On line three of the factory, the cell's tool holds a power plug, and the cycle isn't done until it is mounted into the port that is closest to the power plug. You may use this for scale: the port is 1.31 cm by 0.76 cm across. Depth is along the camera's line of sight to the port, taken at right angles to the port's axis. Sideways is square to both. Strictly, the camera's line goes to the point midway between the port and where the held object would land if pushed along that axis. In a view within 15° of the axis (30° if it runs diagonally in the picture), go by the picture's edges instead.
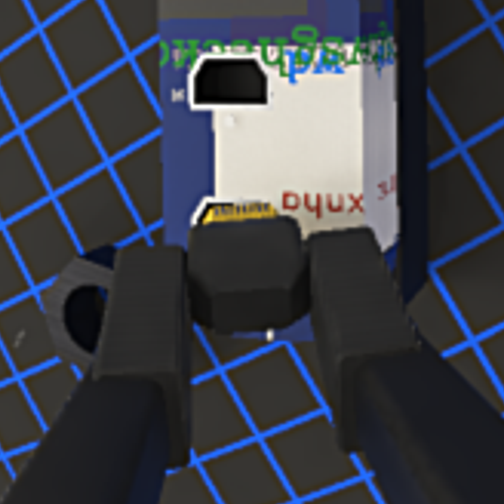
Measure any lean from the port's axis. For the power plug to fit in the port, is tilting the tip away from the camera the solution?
No
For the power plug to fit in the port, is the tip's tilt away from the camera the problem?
Yes
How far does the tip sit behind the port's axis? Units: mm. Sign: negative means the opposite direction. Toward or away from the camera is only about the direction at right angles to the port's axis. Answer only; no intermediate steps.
-4
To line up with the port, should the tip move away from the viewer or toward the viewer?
away
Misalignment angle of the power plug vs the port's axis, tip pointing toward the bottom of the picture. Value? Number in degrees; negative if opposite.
-22
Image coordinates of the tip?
x=242, y=224
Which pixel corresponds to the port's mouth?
x=233, y=225
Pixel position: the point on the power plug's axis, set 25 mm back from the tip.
x=249, y=296
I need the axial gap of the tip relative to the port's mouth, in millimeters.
4 mm
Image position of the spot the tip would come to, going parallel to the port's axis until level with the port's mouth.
x=253, y=219
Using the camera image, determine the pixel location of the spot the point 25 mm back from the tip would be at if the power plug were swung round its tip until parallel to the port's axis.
x=167, y=261
